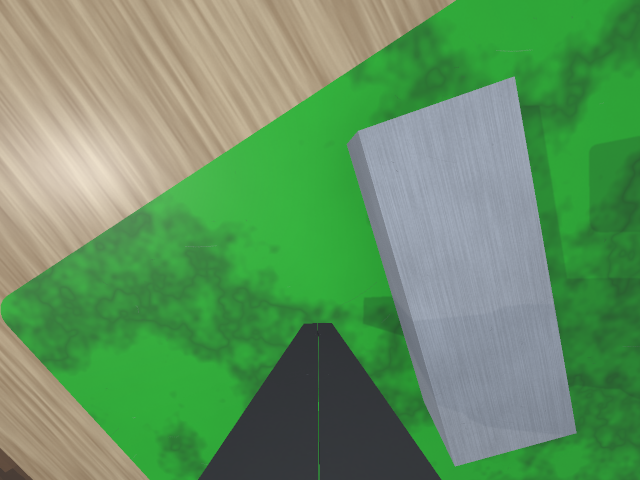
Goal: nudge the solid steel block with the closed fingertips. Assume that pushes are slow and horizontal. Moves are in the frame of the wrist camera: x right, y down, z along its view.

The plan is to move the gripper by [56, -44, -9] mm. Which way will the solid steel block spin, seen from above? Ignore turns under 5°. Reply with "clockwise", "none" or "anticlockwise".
clockwise

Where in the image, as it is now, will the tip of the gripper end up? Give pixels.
[455, 235]

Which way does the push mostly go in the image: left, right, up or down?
right

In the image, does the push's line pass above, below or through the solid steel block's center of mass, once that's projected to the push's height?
Above it

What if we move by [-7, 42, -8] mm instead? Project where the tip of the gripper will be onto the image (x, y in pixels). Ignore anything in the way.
[301, 446]

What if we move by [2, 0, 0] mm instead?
[322, 338]
